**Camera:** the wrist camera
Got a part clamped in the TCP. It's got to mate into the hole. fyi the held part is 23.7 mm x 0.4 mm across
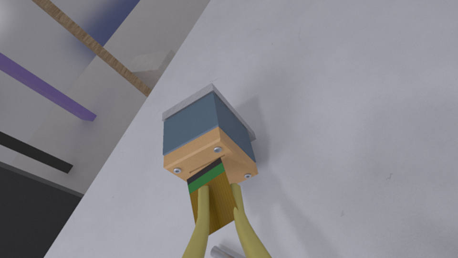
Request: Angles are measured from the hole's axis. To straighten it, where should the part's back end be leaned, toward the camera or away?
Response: It should be leaned away from the camera.
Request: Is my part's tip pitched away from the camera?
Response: Yes.
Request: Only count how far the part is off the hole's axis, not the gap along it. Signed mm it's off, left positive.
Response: 2 mm
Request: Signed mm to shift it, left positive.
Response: -2 mm
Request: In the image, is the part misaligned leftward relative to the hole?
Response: Yes
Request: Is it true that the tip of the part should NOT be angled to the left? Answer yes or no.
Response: yes
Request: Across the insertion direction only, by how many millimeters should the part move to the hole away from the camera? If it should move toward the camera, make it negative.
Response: +3 mm
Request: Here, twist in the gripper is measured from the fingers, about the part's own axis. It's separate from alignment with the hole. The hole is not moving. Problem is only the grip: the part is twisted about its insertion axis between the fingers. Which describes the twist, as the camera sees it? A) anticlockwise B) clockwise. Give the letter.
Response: A
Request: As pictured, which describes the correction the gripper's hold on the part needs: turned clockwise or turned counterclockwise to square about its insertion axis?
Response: It needs to be turned clockwise.
